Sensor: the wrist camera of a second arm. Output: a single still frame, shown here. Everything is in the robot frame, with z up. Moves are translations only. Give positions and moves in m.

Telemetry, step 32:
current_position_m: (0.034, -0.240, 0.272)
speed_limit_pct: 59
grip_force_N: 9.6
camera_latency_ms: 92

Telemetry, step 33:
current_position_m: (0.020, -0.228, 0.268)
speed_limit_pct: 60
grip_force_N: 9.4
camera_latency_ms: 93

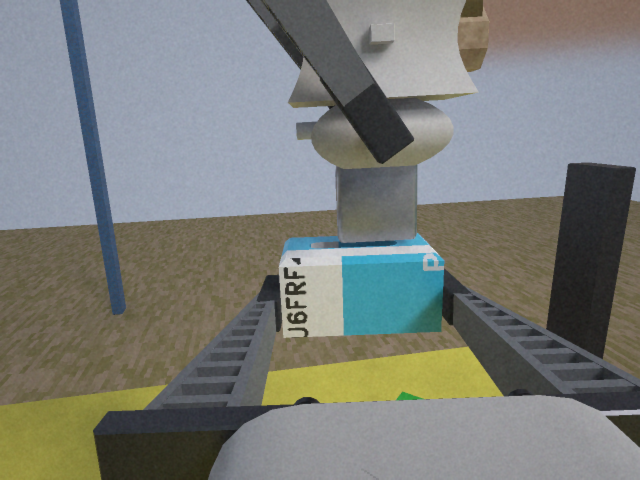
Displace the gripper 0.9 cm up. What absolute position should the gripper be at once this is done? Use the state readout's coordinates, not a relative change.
(0.020, -0.228, 0.277)
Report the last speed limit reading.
60%
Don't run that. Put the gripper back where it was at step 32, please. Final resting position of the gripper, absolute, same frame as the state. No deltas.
(0.034, -0.240, 0.272)
